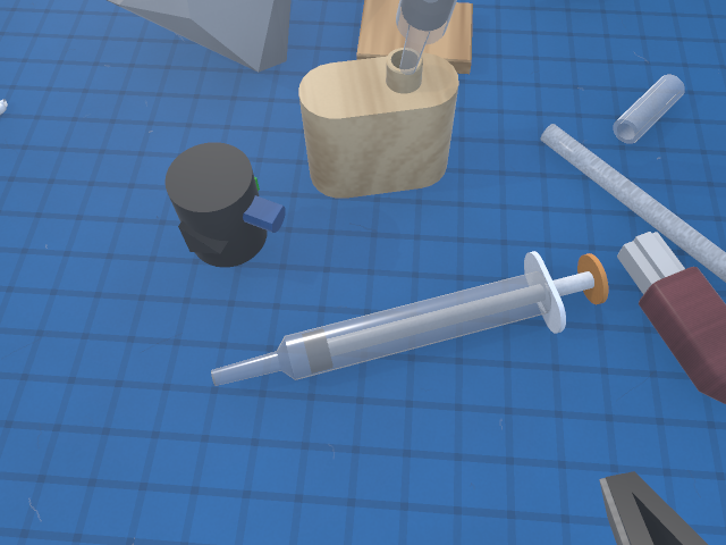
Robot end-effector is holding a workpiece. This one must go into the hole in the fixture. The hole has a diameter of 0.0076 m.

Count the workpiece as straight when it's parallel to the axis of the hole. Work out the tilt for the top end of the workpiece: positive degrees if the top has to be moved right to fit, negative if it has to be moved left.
-7°
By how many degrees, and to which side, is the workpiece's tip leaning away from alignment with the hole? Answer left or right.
7 degrees, left
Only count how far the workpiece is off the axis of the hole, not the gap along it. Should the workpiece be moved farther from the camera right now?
Yes
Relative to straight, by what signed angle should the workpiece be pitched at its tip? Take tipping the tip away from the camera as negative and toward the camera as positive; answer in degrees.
+16°
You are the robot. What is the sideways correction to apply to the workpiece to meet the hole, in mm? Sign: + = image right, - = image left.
-1 mm
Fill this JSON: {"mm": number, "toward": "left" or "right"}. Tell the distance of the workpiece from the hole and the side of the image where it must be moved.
{"mm": 1, "toward": "left"}
